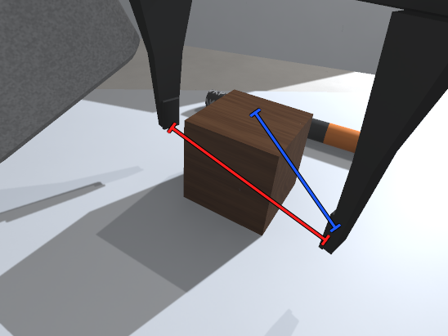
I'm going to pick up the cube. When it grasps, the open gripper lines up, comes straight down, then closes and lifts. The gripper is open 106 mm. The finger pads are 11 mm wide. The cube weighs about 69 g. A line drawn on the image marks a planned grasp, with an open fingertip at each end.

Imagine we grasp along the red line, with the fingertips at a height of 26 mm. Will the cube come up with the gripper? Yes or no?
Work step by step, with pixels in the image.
Open fingertips: [171, 127] and [325, 240]
Way in: clear.
The fingers overlap it by 23 mm from their tips.
Width at the pads: 51 mm
Once gripped, the pads press on it about 10° from head-on.
Weight: about 69 g
Center of mass: [247, 156], 19 mm horizontally from the middle of where it's gripped
The pads can hold that.
Answer: Yes
